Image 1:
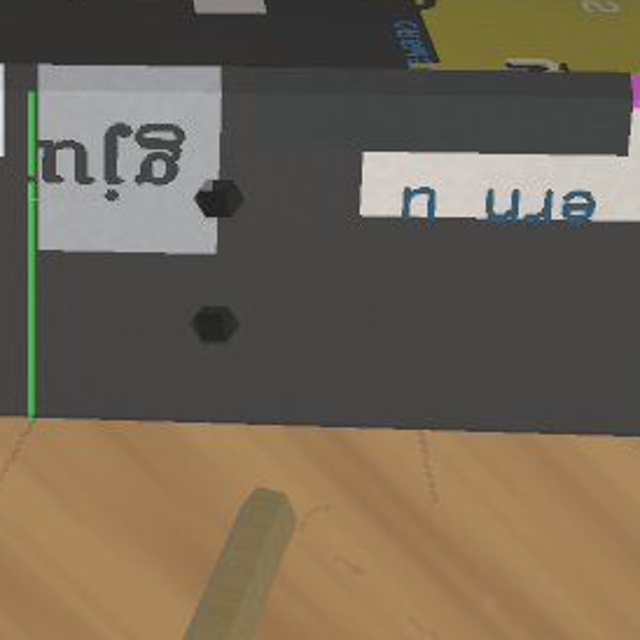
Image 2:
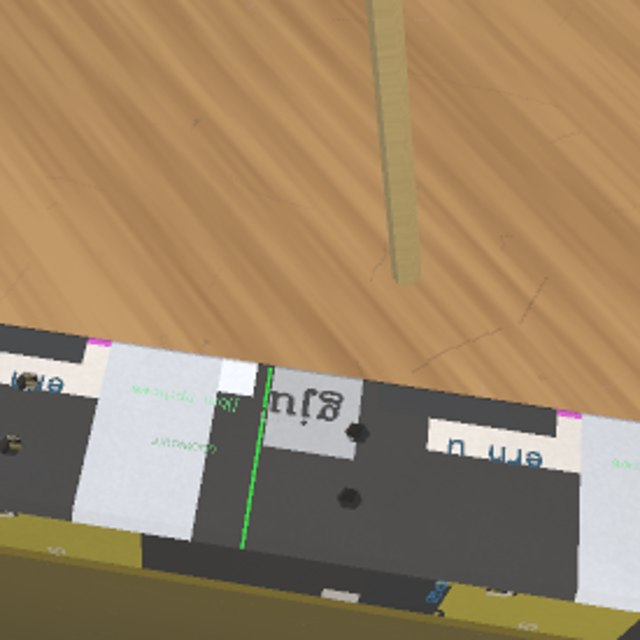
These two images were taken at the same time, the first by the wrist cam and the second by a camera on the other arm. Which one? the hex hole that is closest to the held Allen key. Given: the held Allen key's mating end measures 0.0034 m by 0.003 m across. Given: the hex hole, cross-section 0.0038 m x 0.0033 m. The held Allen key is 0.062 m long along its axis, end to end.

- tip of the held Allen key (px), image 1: (269, 511)
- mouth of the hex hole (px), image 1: (218, 200)
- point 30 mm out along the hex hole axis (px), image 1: (264, 452)
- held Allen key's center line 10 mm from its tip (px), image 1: (238, 588)
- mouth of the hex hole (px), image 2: (357, 432)
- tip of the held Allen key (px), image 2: (407, 278)
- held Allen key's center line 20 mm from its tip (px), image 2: (393, 119)
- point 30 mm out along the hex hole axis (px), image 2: (400, 302)
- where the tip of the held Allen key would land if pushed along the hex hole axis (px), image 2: (355, 434)
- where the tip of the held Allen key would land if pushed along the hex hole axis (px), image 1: (216, 205)
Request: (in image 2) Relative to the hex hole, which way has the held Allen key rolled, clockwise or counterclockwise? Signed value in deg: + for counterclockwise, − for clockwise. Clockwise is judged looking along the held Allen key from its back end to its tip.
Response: -2
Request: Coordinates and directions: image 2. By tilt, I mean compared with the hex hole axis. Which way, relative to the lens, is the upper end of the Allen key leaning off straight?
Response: Away from the lens
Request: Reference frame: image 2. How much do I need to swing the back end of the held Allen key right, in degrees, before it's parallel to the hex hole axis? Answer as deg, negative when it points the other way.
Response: 19
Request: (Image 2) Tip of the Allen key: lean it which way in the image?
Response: Left
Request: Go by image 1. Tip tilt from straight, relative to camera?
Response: 15° away from the camera.
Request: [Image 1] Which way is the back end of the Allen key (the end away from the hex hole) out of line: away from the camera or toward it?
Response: Toward it
